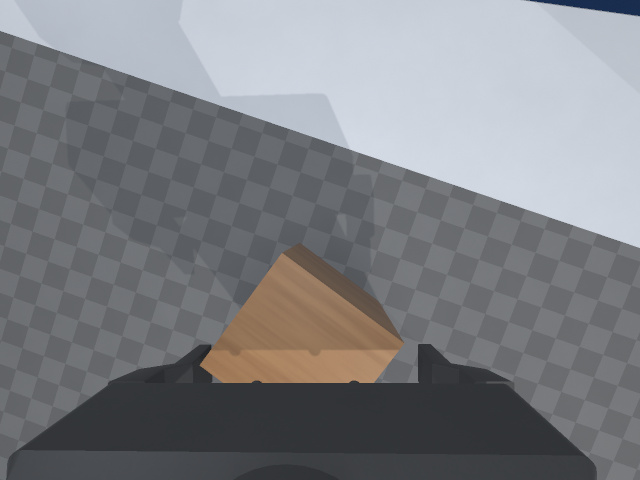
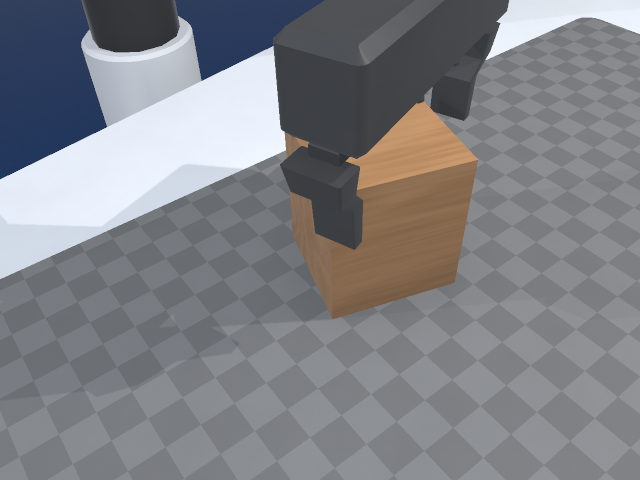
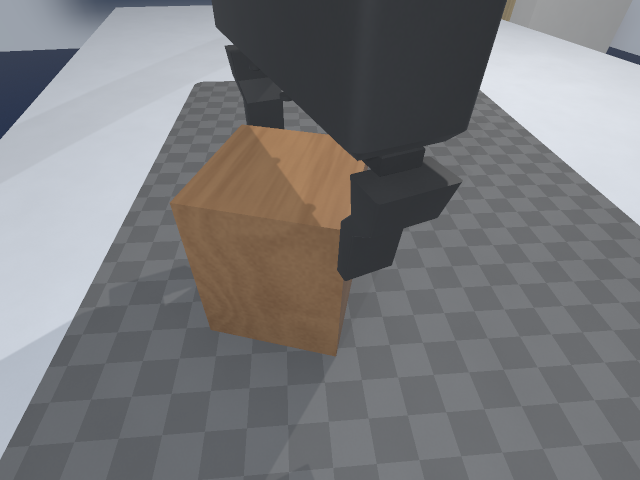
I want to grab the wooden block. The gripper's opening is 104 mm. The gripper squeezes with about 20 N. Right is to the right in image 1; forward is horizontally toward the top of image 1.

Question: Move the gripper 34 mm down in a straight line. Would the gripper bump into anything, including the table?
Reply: Yes.
